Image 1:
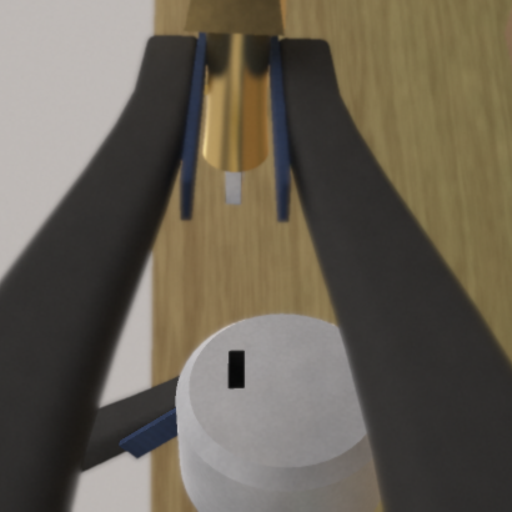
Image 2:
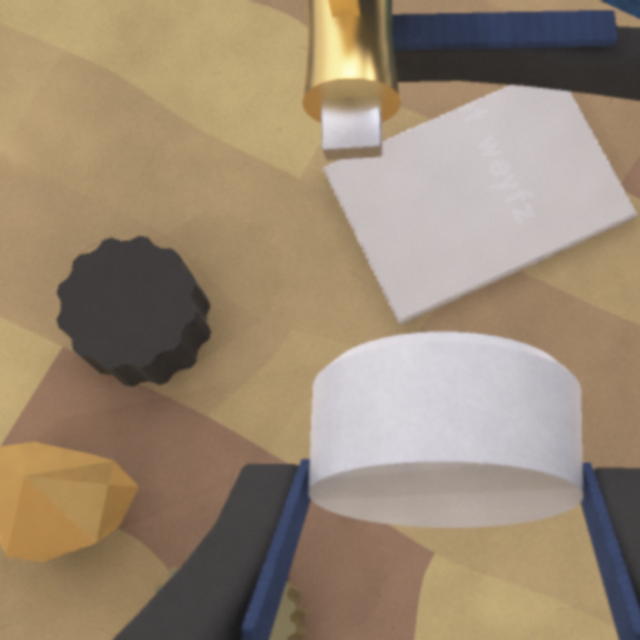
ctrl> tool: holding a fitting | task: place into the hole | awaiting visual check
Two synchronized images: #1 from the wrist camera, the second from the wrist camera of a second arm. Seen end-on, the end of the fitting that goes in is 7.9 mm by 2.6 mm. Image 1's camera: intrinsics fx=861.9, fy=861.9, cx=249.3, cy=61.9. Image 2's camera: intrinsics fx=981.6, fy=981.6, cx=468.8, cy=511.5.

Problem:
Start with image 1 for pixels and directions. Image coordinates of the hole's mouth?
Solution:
(236, 369)
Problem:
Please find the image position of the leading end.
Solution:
(234, 191)
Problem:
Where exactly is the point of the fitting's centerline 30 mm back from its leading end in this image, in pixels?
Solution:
(239, 16)
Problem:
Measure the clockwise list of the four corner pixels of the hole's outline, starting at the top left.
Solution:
(228, 350), (244, 350), (244, 388), (227, 388)
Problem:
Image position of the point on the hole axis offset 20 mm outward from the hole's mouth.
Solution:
(234, 276)
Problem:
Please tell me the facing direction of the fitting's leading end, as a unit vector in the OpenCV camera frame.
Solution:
[-0.03, 0.91, 0.42]
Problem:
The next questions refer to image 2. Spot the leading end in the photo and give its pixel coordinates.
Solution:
(352, 153)
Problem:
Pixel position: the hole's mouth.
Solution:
(424, 356)
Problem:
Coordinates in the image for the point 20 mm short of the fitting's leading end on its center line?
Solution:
(350, 28)
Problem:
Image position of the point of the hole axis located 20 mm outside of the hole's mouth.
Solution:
(426, 213)
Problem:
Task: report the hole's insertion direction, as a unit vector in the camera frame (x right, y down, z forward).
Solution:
[0.00, 0.97, -0.23]
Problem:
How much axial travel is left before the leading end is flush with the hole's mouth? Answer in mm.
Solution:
28.8 mm
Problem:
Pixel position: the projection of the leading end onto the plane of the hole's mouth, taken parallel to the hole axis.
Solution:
(345, 355)
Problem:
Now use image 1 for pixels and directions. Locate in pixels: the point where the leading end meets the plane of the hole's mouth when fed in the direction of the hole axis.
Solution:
(238, 324)
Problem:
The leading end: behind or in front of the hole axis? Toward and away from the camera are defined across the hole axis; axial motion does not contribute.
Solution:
behind
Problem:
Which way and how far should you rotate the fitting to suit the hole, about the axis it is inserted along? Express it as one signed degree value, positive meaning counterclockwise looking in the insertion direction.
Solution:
+3°
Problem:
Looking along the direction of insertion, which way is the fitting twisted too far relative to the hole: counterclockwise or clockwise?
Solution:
clockwise
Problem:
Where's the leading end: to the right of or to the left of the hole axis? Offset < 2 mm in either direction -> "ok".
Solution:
ok
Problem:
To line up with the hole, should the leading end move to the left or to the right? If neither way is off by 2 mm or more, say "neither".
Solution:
neither
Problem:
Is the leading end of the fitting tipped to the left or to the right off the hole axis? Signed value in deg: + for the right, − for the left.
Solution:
-2
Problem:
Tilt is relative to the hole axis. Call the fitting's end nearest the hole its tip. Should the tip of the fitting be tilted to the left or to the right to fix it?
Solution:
The tip should be tilted to the right.
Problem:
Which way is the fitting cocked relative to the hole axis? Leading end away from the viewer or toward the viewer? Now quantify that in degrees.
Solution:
toward, 3 deg
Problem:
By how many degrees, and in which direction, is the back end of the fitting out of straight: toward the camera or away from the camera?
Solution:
3°, away from the camera
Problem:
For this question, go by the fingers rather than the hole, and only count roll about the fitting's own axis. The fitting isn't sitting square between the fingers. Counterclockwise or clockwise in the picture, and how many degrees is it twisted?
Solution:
Clockwise, 3°
